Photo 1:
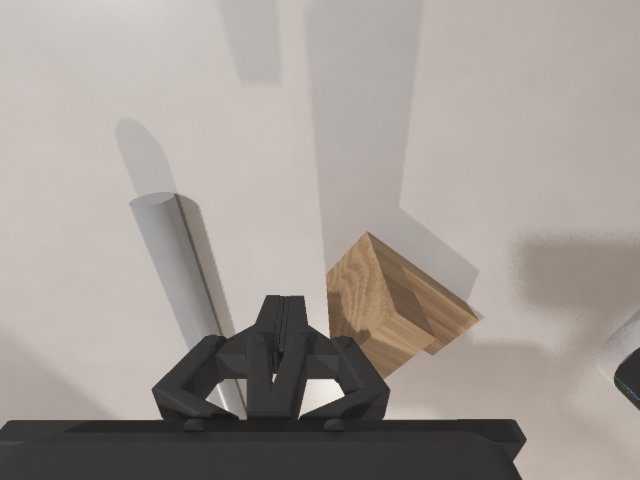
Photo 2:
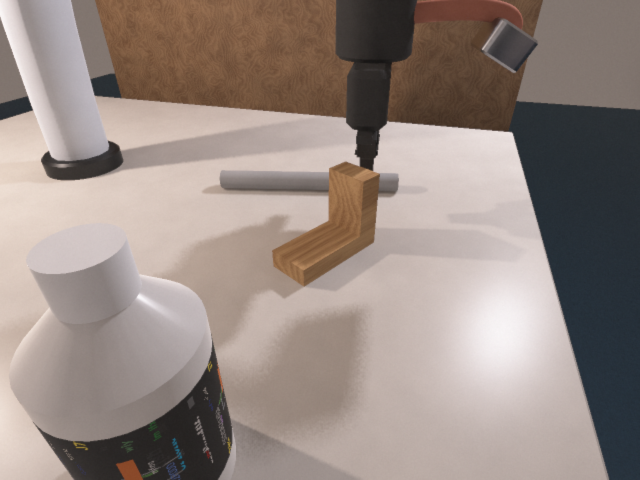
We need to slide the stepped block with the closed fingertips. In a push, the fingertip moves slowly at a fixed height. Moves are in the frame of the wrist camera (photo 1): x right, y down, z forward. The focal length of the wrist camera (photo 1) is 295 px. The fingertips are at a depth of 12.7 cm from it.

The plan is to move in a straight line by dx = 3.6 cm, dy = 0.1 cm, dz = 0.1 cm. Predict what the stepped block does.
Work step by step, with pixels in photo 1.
The push goes from (285, 306) to (369, 308).
In photo 1, it goes mostly right.
The center of mass is at (390, 302). Projected to the push's height, it's at (404, 340).
The push's line passes above the center of mass.
Pushing right, above the center of mass, turns it clockwise.
Answer: It slides, and turns clockwise by about 20° (seen from above).

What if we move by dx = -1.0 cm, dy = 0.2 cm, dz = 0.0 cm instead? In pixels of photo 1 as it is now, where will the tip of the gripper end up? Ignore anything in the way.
(262, 310)

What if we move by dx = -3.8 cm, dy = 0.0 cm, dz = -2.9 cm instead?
(159, 326)

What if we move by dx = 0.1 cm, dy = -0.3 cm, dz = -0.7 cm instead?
(285, 303)

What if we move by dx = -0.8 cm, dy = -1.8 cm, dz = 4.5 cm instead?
(281, 257)

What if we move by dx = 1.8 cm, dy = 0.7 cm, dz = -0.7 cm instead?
(327, 327)

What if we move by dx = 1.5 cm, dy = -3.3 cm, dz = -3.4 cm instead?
(321, 226)

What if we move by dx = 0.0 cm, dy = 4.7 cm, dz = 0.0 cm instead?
(285, 415)

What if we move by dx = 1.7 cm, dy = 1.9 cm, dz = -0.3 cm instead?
(325, 352)
